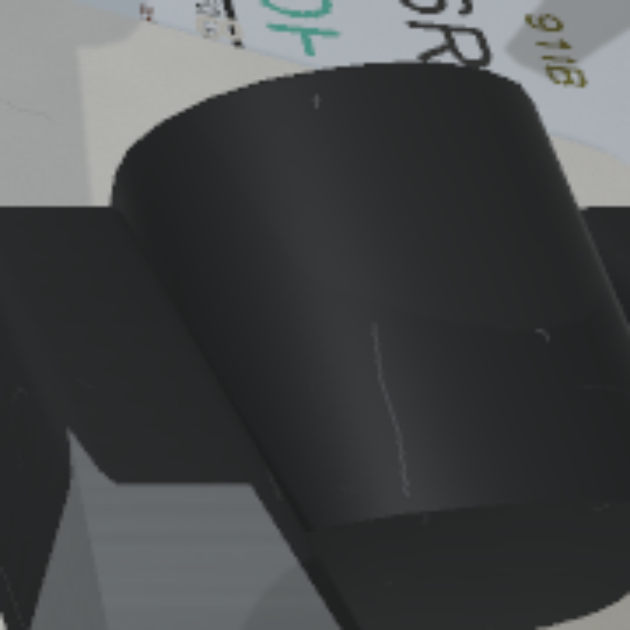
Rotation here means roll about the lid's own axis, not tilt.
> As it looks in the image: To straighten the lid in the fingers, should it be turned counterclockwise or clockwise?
clockwise

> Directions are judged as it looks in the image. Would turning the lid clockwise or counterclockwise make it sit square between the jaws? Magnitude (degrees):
clockwise, 15°
